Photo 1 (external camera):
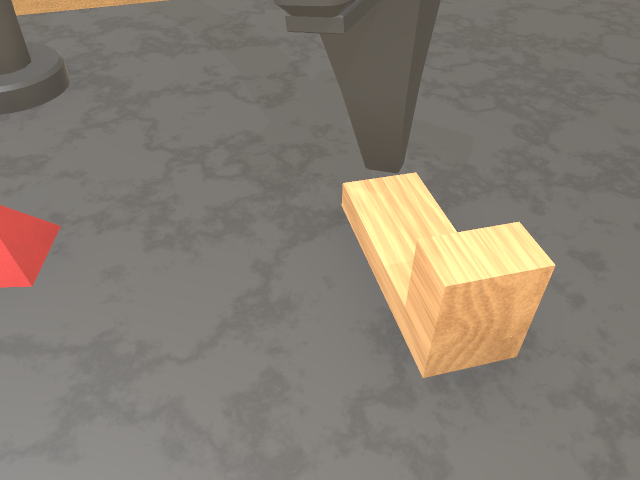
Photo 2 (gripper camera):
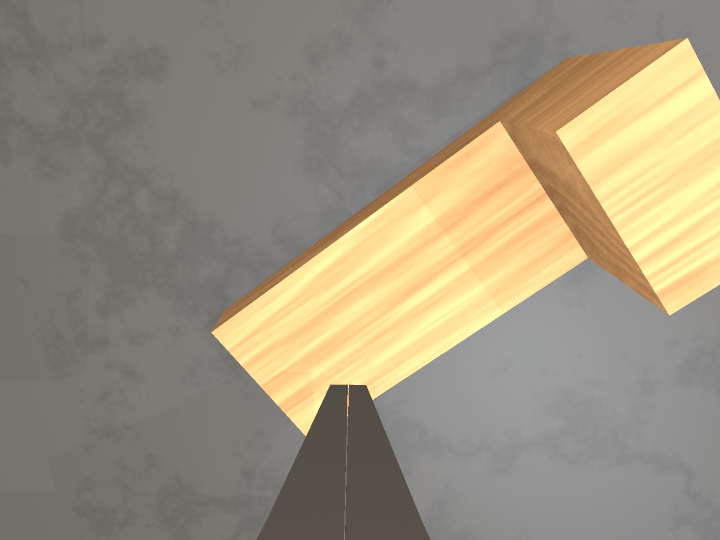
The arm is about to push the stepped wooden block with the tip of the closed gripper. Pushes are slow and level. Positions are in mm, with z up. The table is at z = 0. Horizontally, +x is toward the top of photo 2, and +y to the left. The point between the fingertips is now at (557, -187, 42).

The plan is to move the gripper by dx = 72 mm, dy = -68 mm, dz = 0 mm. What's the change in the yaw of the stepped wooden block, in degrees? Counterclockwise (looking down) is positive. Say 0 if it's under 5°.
0
